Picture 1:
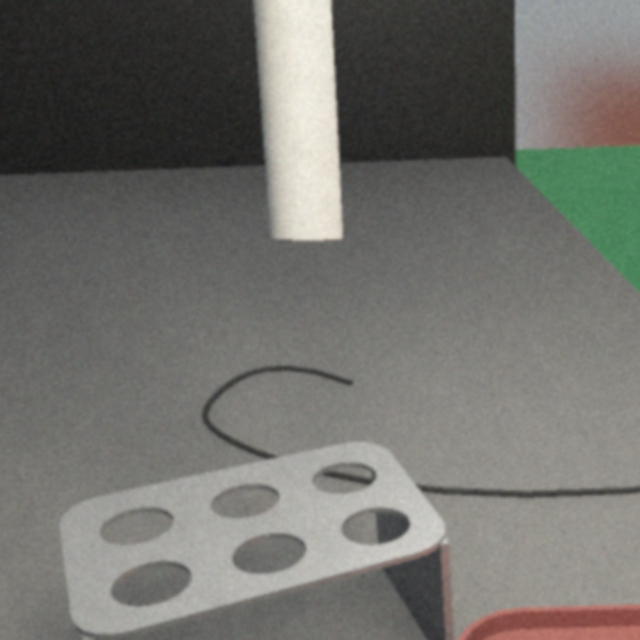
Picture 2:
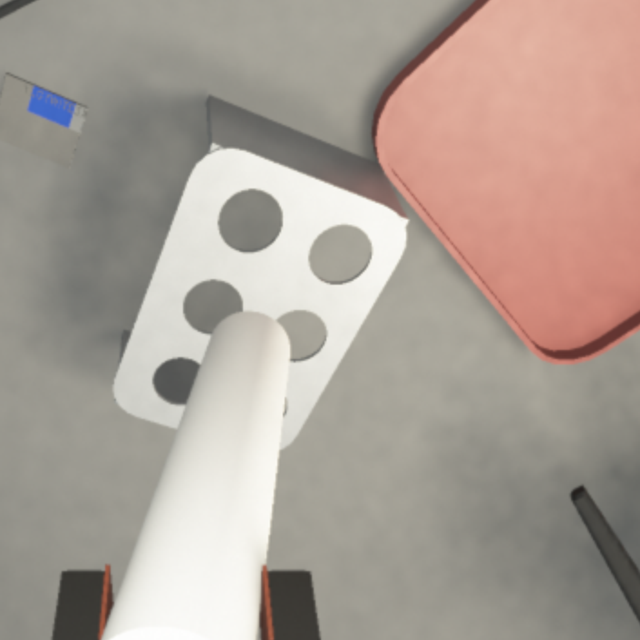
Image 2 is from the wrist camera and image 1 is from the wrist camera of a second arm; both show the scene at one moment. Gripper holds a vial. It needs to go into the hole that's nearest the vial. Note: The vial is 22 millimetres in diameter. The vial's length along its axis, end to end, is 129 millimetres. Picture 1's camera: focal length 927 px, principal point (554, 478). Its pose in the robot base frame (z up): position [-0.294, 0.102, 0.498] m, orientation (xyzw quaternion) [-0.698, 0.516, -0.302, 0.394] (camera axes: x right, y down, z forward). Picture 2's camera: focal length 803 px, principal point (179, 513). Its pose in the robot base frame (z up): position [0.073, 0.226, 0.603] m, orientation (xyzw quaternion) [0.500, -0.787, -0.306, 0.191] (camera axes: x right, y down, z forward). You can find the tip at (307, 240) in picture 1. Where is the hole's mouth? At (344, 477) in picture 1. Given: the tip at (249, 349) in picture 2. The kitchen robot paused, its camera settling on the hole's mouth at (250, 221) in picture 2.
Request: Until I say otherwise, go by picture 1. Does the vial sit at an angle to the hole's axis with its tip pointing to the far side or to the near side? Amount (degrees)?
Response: near side, 13 deg
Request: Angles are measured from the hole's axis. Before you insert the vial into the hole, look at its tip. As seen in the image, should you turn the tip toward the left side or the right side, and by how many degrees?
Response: The right side, 3 degrees
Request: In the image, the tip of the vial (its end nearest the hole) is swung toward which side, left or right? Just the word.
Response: left
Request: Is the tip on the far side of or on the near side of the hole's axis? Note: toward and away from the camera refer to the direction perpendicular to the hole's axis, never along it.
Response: far side
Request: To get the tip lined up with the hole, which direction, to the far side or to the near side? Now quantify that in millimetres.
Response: near side, 4.4 mm
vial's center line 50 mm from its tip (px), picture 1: (296, 69)
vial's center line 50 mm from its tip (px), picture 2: (229, 432)
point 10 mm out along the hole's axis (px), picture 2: (252, 233)
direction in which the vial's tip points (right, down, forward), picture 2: [0.16, -0.53, 0.83]
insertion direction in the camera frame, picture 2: [0.01, -0.67, 0.74]
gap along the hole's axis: 85.0 mm
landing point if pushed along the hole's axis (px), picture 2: (234, 222)
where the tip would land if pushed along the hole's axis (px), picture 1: (335, 472)
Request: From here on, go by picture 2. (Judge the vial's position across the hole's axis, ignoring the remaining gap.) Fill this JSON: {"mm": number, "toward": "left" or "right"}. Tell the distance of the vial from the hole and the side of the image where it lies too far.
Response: {"mm": 5.3, "toward": "left"}
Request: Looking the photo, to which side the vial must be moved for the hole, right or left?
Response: Right
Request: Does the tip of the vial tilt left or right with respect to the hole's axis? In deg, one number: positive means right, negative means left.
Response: 7
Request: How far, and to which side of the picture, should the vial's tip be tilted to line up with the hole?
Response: 7° to the left
